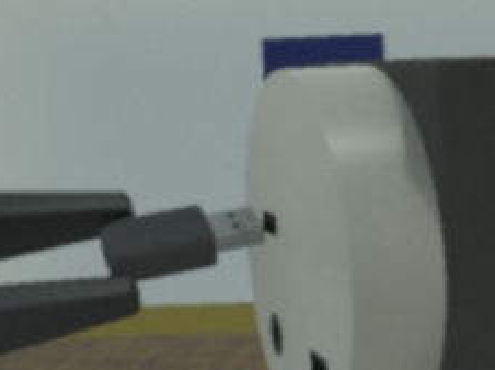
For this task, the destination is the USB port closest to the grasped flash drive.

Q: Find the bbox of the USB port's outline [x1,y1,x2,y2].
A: [262, 209, 277, 237]
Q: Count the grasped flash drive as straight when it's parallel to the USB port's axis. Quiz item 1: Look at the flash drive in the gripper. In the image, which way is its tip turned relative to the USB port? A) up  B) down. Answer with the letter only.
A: A
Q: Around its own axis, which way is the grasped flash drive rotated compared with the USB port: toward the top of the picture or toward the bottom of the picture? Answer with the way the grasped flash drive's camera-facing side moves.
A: down
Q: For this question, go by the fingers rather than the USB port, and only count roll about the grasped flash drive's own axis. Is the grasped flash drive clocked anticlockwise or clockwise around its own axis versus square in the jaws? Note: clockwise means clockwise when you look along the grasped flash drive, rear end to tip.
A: anticlockwise
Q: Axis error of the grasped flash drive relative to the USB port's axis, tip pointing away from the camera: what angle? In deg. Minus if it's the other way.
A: -2.4
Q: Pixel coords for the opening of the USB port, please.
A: x=269, y=223
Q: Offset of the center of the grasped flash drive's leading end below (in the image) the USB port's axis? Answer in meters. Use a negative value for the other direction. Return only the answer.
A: -0.0001
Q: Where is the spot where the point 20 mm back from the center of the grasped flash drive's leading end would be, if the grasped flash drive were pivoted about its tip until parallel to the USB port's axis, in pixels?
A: x=173, y=232
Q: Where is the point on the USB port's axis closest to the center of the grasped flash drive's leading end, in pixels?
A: x=261, y=224
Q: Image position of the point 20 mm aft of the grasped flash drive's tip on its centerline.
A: x=174, y=241
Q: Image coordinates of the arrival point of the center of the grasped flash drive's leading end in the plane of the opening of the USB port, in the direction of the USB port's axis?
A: x=266, y=223
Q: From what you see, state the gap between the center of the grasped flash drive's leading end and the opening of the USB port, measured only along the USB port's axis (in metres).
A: 0.0021
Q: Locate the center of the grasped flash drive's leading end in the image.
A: x=257, y=224
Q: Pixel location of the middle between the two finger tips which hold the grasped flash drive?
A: x=135, y=251
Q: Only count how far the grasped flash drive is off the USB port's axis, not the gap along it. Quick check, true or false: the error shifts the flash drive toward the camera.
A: False
